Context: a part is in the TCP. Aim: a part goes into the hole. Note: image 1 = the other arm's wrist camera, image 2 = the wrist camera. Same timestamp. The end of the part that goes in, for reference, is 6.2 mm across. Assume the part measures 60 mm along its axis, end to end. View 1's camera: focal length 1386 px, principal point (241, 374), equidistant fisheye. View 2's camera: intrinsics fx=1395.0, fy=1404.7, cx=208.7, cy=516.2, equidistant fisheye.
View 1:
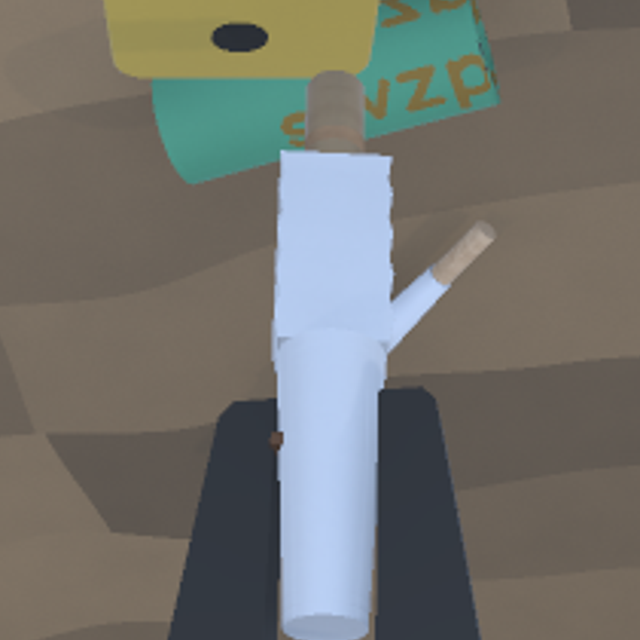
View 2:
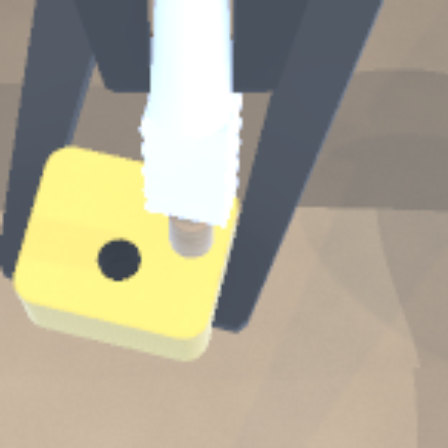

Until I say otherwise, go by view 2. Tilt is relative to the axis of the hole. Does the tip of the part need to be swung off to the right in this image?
Yes.
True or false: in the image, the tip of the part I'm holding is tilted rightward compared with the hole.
False
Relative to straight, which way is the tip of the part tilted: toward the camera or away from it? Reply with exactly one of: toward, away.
toward
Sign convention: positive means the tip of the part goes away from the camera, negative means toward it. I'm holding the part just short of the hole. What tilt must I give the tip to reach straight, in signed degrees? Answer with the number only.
13
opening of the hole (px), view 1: (239, 37)
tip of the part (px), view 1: (335, 88)
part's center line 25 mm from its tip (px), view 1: (332, 283)
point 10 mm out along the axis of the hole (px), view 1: (239, 117)
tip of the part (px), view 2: (191, 239)
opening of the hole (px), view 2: (119, 259)
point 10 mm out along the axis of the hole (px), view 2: (115, 240)
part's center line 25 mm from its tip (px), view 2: (191, 140)
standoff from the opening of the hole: 8.2 mm
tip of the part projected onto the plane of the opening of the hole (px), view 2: (191, 256)
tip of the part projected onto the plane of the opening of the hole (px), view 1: (333, 23)
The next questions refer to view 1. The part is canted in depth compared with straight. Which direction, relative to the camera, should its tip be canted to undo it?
Toward the camera
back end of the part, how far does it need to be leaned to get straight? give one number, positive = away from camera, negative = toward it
+13°
